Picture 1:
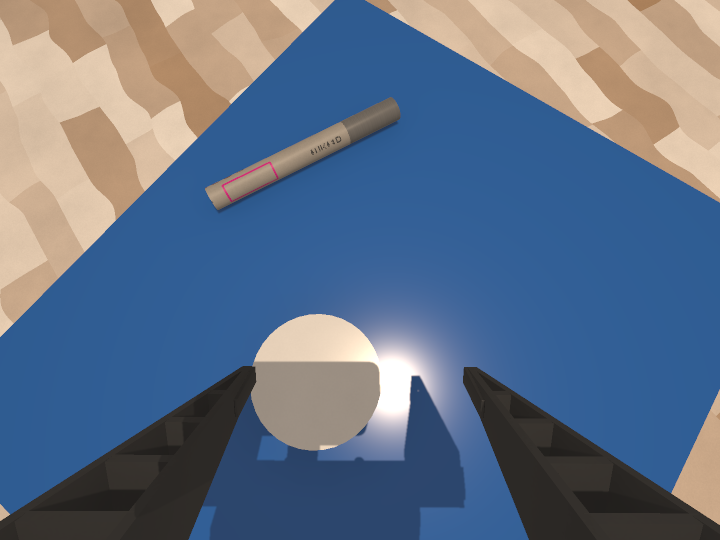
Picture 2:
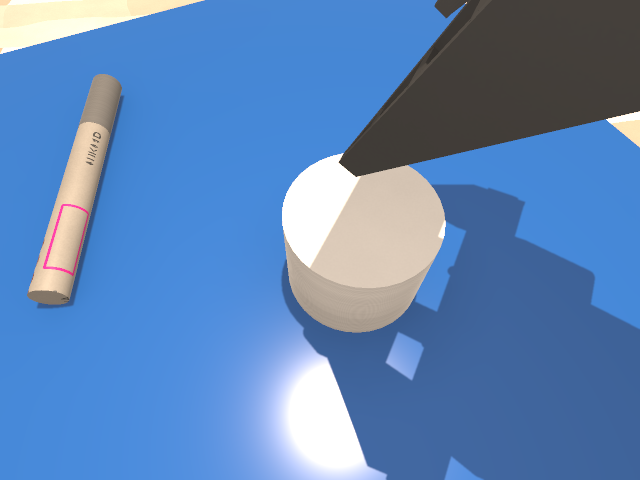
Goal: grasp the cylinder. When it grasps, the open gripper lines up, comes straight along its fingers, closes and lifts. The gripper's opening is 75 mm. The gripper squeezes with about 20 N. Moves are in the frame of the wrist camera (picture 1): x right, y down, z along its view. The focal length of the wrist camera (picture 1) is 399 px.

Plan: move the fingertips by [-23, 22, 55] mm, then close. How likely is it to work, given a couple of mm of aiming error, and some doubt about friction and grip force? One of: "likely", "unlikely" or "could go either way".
likely

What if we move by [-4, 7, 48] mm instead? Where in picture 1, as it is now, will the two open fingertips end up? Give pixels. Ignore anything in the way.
[273, 362] and [428, 363]

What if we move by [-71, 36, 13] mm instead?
[83, 456] and [273, 457]

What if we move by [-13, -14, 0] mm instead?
[221, 336] and [428, 337]

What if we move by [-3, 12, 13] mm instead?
[256, 395] and [447, 395]

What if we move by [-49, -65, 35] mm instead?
[167, 210] and [333, 210]

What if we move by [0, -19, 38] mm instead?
[277, 310] and [441, 310]

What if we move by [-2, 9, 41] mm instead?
[274, 369] and [435, 370]

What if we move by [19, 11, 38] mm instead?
[319, 377] and [483, 377]
